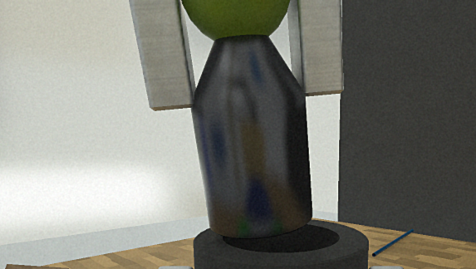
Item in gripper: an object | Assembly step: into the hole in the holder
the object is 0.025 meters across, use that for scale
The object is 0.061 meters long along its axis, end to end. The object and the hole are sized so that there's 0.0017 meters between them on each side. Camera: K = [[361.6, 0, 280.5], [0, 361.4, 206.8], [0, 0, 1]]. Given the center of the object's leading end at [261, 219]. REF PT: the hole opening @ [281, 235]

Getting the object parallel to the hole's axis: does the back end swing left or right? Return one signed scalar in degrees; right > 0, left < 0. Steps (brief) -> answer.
Leading end at [261, 219]
30 mm back along its center line: [247, 89]
If it were straight, that would be at [260, 90]
The difference has a component of 12.2 px left
At about 4.52 px/mm, that's 12.2 / 4.52 = 2.7 mm
Its back end leans asin(2.7 / 30) = 5° that way, so its leading end points right
Final answer: +5
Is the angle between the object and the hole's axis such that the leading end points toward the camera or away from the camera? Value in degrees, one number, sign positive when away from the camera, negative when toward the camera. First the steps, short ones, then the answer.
Leading end at [261, 219]
30 mm back along its center line: [247, 89]
If it were straight, that would be at [260, 90]
The difference has a component of 2.7 px toward the camera
At about 0.67 px/mm, that's 2.7 / 0.67 = 4.0 mm
Its back end leans asin(4.0 / 30) = 8° that way, so its leading end points away from the camera
Final answer: +8
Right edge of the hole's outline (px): [338, 235]
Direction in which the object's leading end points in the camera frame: [0.09, 0.95, 0.31]
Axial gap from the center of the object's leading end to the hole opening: 4.2 mm
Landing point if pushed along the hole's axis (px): [261, 235]
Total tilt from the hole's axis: 9 deg
